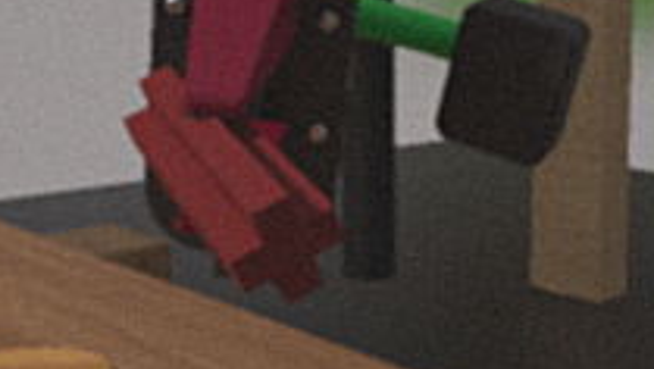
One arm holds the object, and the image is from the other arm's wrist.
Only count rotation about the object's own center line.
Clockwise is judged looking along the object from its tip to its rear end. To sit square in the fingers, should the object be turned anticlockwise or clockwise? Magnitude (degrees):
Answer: Clockwise, 25.7 degrees
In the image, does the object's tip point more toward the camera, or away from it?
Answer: Toward
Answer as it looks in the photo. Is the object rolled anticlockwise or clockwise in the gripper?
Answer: Anticlockwise
